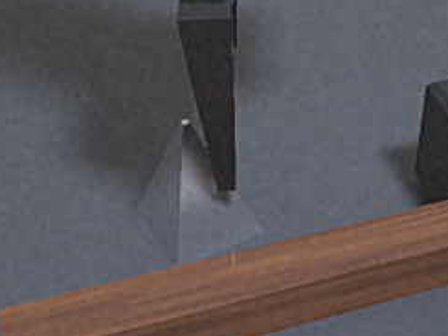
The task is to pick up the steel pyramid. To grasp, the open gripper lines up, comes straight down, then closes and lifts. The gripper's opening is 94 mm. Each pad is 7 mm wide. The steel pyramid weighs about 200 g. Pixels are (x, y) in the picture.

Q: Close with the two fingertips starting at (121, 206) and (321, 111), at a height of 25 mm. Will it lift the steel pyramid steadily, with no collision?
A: Yes.
